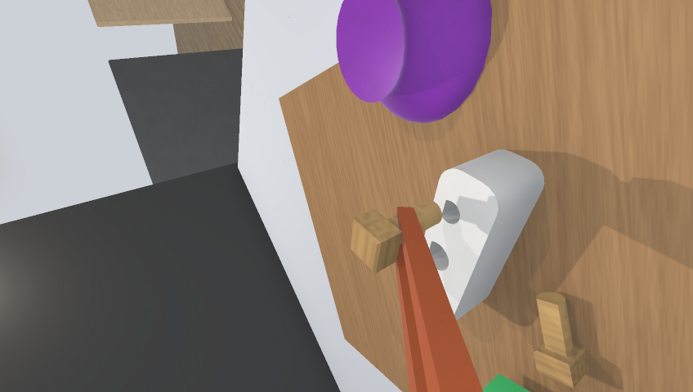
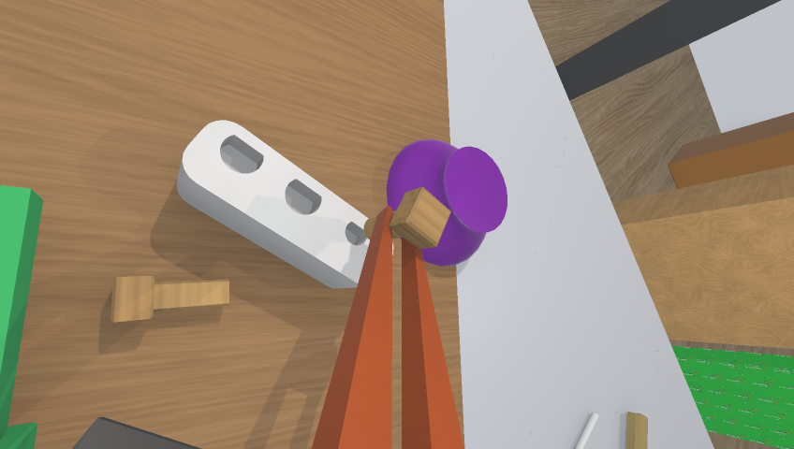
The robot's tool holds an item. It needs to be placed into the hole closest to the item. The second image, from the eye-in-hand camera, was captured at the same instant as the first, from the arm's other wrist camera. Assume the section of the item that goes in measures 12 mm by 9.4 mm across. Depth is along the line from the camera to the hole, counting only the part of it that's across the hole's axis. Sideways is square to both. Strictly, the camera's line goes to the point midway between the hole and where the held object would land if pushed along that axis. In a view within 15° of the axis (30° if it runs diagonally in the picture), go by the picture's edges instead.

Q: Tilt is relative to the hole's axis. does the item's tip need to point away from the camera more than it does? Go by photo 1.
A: no
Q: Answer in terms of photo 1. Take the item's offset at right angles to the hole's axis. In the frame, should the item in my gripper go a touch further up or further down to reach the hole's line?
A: down
